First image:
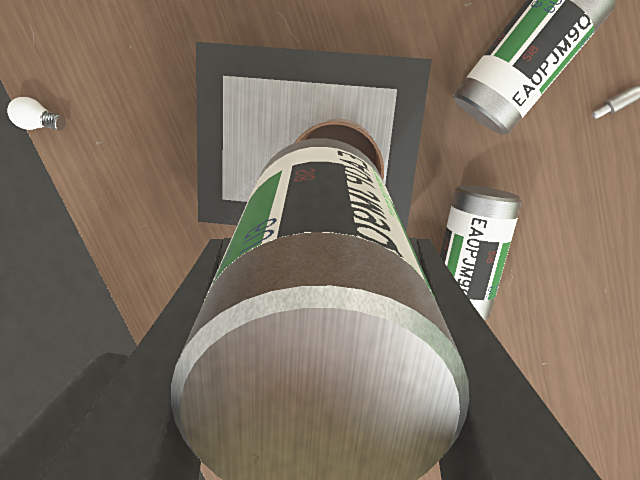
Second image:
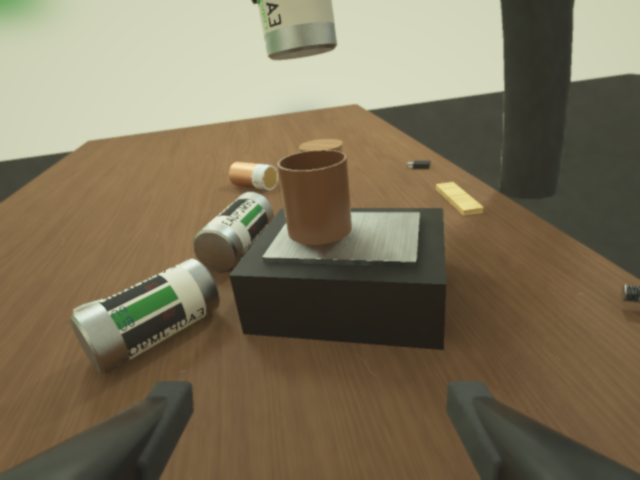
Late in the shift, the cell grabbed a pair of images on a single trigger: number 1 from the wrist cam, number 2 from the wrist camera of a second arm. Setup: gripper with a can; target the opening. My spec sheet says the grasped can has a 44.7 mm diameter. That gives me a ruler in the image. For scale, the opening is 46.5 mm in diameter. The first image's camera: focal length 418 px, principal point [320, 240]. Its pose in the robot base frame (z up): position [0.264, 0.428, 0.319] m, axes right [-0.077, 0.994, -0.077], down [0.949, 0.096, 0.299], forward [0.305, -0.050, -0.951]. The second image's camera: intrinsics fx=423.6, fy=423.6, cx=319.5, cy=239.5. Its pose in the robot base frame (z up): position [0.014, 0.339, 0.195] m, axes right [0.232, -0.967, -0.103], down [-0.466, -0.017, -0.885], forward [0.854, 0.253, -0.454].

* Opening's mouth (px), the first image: [334, 172]
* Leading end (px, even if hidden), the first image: [319, 202]
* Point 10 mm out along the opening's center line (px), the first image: [333, 175]
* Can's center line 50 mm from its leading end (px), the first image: [319, 277]
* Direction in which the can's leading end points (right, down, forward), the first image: [0.00, -0.44, 0.90]
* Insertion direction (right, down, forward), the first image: [0.08, -0.30, 0.95]
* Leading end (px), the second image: [302, 54]
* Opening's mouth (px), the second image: [311, 159]
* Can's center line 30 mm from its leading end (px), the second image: [294, 1]
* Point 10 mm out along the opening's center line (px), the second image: [310, 145]
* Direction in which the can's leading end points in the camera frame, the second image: [0.15, 0.94, 0.31]
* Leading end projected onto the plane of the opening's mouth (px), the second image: [314, 159]
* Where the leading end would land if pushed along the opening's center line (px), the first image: [330, 173]
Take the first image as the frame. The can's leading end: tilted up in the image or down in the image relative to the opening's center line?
Up
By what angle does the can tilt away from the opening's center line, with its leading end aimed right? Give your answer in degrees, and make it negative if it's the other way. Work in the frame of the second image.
3
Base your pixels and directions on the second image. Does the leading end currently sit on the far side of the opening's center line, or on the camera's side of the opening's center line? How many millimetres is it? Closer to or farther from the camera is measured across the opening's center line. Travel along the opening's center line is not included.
Camera's side, 0.2 mm
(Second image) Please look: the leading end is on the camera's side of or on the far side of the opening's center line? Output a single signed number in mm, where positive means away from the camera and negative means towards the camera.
-0.2
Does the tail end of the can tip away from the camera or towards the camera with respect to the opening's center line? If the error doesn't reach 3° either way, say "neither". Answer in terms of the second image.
Away
